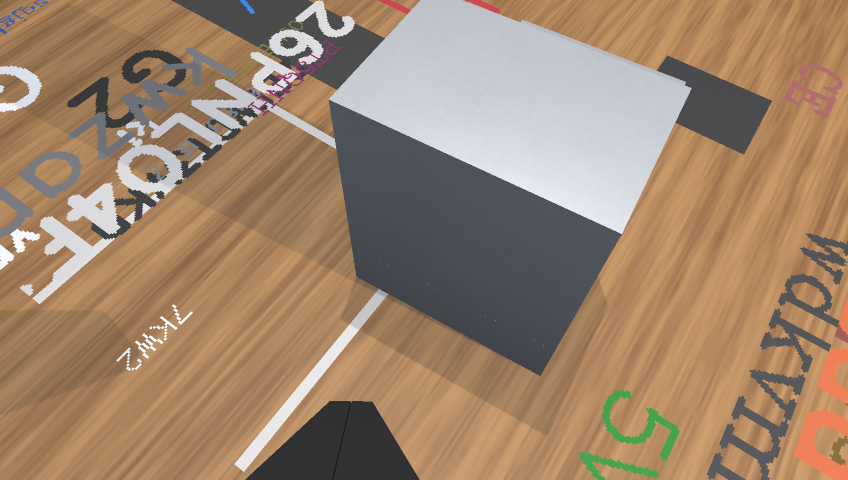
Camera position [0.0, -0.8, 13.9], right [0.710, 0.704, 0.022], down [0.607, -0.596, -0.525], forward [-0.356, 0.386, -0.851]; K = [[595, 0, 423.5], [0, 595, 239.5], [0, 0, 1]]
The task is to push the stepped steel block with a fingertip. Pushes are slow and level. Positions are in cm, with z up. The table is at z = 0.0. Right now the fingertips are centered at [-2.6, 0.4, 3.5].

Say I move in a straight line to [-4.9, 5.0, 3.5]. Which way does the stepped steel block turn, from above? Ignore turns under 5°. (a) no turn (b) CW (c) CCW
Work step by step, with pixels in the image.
The push goes from [352, 422] to [440, 194].
In the image, it goes mostly up.
The center of mass is at [514, 175]. Projected to the push's height, it's at [521, 149].
The push's line passes left of the center of mass.
Pushing up, left of the center of mass, turns it clockwise.
Answer: b

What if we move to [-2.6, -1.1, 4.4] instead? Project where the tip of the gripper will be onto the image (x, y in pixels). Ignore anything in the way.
[274, 477]
